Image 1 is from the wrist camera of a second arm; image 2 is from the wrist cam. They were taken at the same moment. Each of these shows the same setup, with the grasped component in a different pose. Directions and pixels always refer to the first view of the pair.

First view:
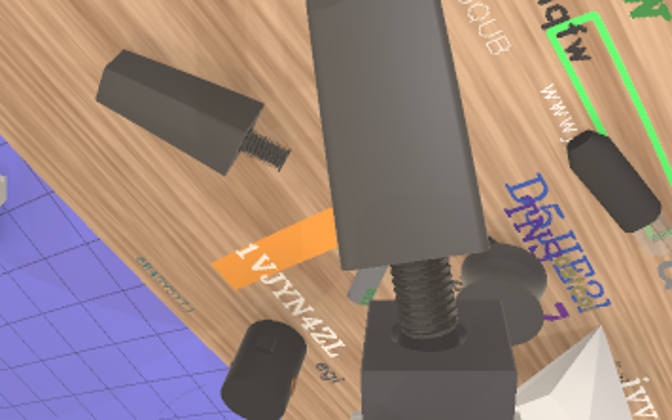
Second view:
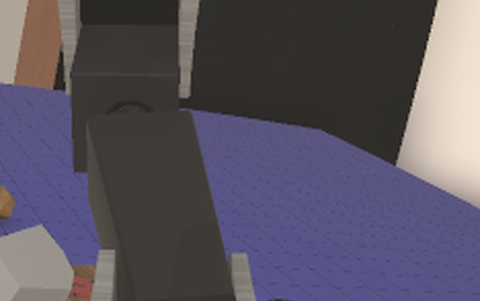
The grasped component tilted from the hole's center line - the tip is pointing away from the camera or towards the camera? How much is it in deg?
0°

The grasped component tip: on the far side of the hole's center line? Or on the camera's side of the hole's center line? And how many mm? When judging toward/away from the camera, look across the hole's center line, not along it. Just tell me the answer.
2 mm to the camera's side

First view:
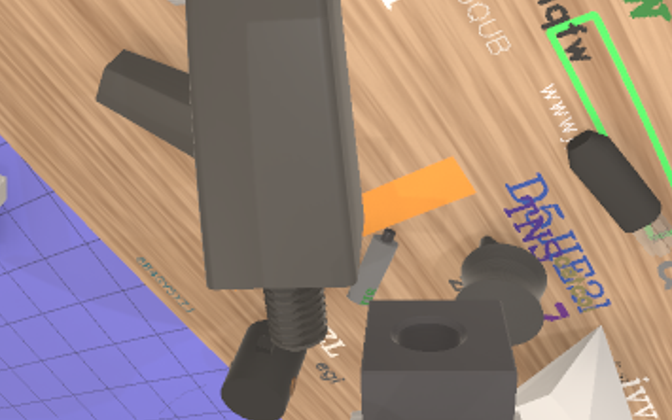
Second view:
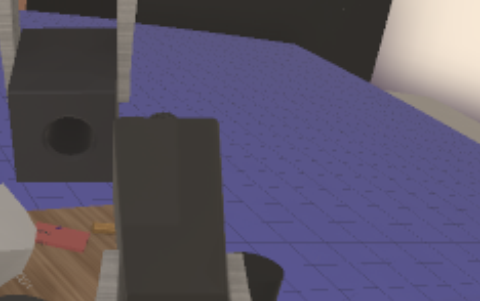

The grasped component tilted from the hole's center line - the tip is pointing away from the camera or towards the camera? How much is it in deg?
9° away

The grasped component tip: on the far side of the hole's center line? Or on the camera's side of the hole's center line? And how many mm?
2 mm to the camera's side

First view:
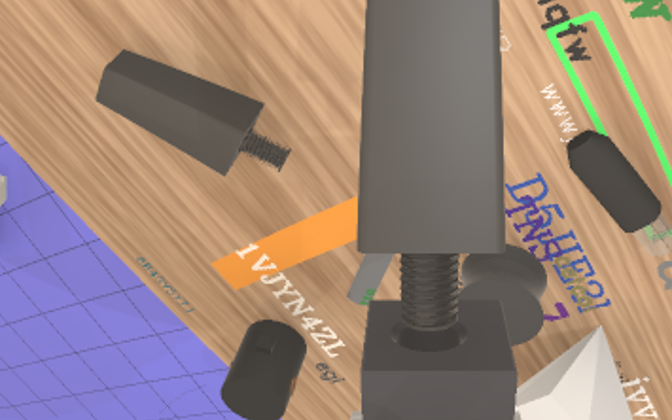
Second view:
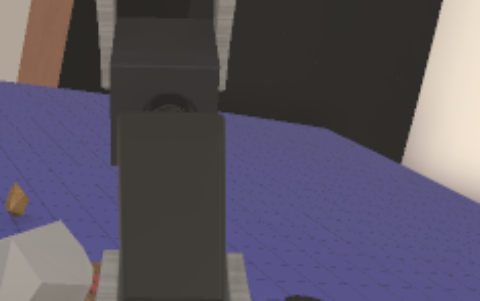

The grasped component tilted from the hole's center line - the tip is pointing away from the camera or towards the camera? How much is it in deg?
0°

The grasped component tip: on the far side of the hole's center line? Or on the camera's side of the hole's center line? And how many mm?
0 mm

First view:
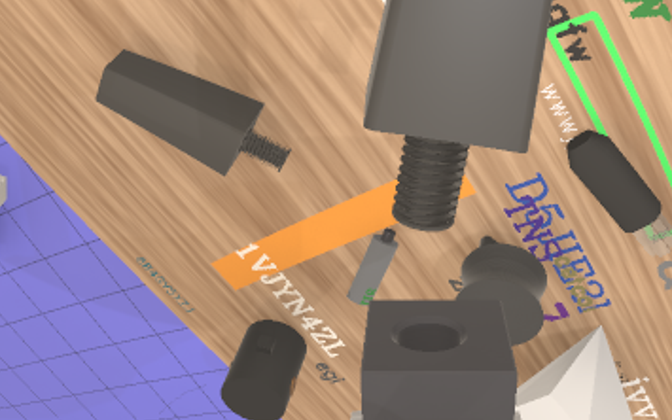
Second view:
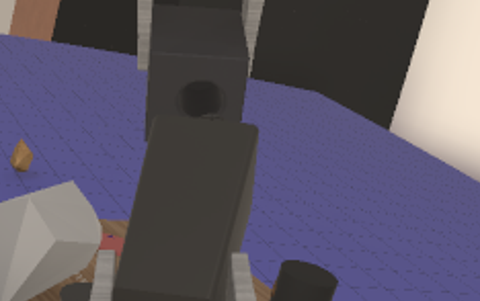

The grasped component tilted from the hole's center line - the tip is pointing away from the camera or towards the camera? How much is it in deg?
5° away

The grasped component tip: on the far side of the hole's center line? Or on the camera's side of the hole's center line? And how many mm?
5 mm to the camera's side

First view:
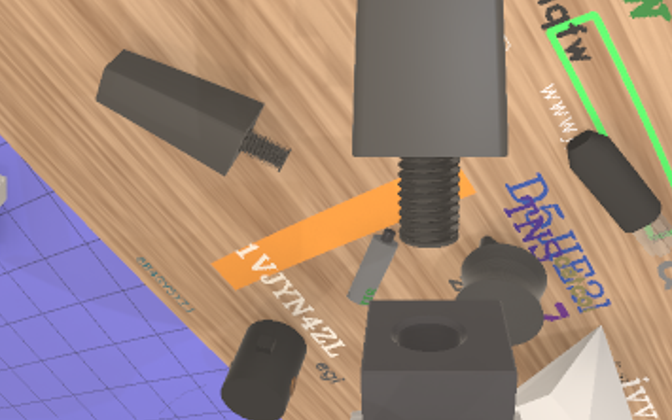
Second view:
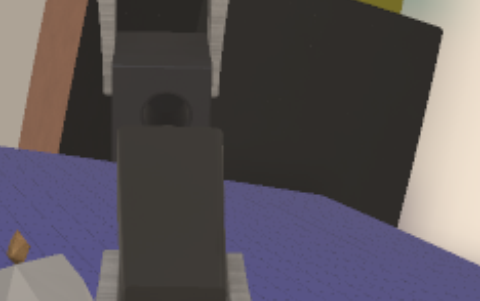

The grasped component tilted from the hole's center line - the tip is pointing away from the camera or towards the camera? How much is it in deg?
0°

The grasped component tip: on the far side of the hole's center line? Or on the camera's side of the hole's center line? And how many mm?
0 mm

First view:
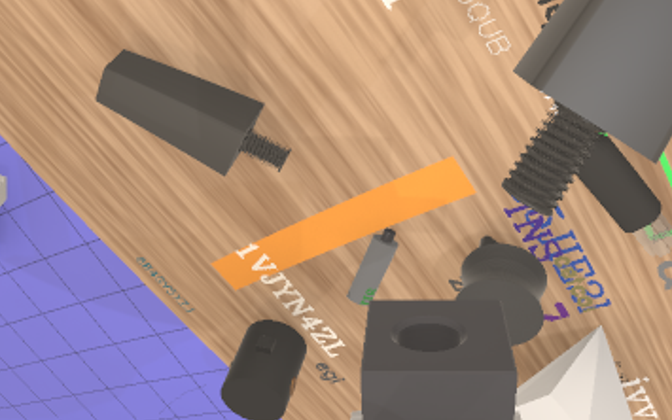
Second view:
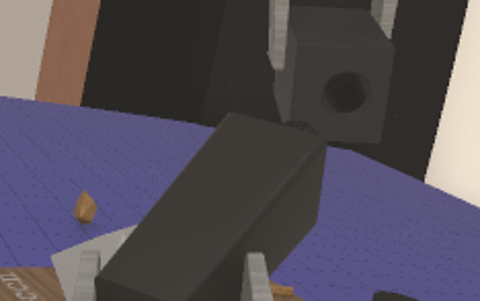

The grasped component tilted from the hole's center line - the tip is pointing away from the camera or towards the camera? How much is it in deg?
6° towards

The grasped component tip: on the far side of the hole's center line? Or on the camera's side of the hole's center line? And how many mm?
2 mm to the far side
